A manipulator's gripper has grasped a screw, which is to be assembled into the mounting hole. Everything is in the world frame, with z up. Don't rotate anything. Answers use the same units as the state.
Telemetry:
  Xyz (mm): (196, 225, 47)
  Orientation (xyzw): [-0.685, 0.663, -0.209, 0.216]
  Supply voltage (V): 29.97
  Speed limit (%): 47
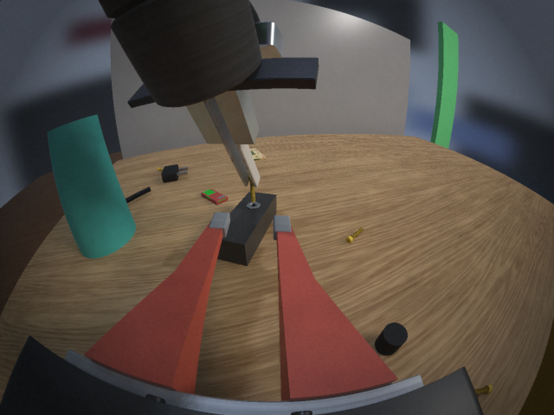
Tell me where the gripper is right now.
(196, 225, 47)

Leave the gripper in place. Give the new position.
(196, 225, 47)
